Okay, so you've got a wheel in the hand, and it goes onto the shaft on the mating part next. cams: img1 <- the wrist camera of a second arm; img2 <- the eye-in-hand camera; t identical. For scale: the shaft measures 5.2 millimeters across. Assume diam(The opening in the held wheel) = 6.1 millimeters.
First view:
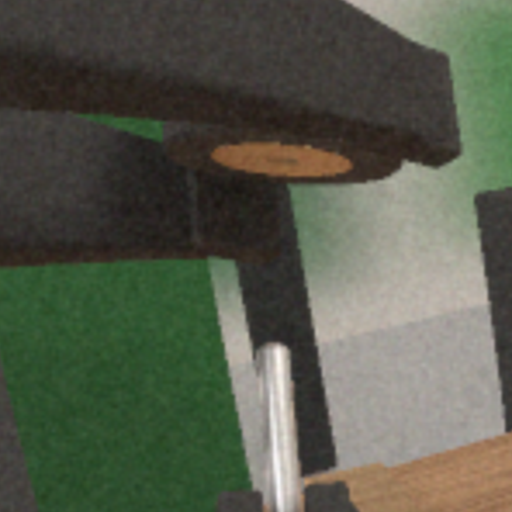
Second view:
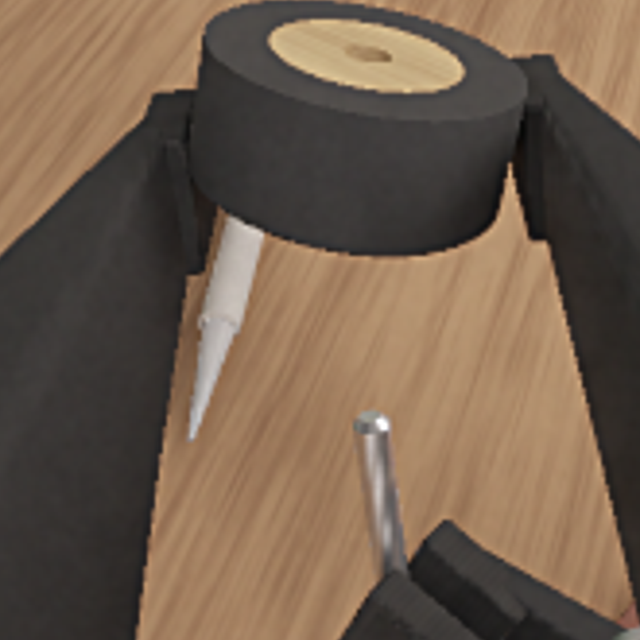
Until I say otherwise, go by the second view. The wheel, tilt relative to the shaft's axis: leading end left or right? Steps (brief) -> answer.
Leading end at (343, 182)
10 mm back along its center line: (356, 110)
If it were straight, that would be at (334, 109)
The difference has a component of 21.5 px right
At about 8.05 px/mm, that's 21.5 / 8.05 = 2.7 mm
Its tail end leans asin(2.7 / 10) = 16° that way, so its leading end points left
So: Left
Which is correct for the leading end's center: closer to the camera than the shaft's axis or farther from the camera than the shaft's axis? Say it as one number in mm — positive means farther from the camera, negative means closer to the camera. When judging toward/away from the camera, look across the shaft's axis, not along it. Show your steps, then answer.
The second view: leading end at (343, 182), shaft at (370, 416)
The first view: leading end at (281, 160), shaft at (271, 344)
Let g be the gap along the axis, d the offset away from the second view's camera, and s the offset to the right in the second view
s ≈ 0.3 mm
In the second view it looks 29.8 mm out along the axis: 0.82 g + 0.57 d = 29.8
In the first view it looks 30.9 mm out along the axis: 0.96 g - 0.18 d + 0.22 s = 30.9
Solving: g = 33.0 mm, d = 4.8 mm
So: 4.8
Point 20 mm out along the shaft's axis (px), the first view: (262, 227)
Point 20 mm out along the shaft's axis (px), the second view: (353, 289)
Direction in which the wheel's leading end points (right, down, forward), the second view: [-0.19, 0.91, 0.38]
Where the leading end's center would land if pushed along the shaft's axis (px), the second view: (370, 396)
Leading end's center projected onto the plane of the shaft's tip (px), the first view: (297, 347)
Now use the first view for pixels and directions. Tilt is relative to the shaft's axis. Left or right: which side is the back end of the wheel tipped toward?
Right
